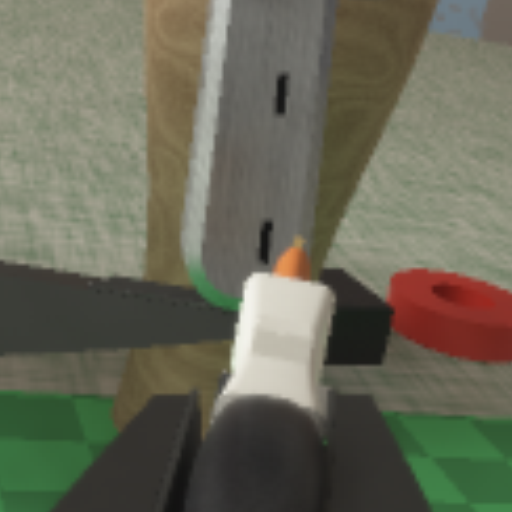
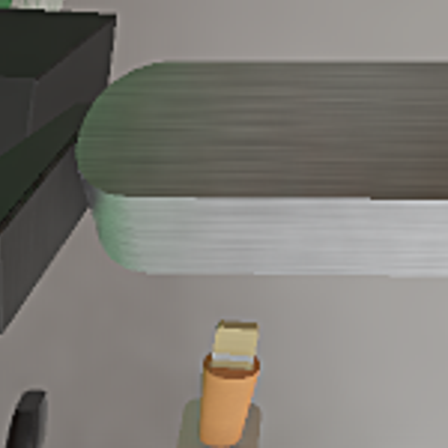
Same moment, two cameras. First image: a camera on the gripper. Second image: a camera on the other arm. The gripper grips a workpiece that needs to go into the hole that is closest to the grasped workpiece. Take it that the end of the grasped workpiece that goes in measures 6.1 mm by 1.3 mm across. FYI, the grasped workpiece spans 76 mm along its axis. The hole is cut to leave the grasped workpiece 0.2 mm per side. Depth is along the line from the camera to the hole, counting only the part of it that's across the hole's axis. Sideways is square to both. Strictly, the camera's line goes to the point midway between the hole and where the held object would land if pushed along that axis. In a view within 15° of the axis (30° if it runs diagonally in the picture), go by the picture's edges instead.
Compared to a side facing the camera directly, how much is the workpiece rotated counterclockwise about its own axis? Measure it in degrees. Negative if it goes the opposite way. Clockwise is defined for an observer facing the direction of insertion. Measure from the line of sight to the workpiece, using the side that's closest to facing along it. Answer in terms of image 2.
-2

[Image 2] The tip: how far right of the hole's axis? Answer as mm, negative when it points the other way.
+2.3

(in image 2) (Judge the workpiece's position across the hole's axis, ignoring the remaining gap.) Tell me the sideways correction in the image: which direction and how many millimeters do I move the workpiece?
Left, 2.3 mm

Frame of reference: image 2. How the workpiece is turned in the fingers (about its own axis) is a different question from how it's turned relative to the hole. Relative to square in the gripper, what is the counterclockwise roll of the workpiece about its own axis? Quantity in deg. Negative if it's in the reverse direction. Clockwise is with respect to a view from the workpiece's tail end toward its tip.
-11

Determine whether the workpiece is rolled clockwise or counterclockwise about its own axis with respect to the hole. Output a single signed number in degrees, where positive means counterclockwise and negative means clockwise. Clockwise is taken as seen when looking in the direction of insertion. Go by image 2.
-4

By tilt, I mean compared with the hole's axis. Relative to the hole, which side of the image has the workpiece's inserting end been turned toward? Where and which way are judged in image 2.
Right

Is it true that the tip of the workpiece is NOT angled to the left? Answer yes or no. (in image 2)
yes

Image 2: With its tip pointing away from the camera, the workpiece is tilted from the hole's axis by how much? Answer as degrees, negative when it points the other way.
+5

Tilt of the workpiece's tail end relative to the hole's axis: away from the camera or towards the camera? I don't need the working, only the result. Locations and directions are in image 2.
towards
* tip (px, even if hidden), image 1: (295, 258)
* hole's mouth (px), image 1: (265, 241)
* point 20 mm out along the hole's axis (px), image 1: (282, 264)
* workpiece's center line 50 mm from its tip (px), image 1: (261, 457)
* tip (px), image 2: (238, 325)
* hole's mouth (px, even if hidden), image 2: (194, 194)
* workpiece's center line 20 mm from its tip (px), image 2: (221, 422)
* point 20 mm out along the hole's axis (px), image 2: (213, 286)
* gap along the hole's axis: 29.7 mm
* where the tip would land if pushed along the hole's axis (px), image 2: (213, 193)
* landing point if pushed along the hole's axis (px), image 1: (268, 225)

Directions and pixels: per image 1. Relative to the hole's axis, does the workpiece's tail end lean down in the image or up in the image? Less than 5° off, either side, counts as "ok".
down

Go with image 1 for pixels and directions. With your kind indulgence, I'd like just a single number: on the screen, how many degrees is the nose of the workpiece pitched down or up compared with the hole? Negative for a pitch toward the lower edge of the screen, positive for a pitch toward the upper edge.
+11°

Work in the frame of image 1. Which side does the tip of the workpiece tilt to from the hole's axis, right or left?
right
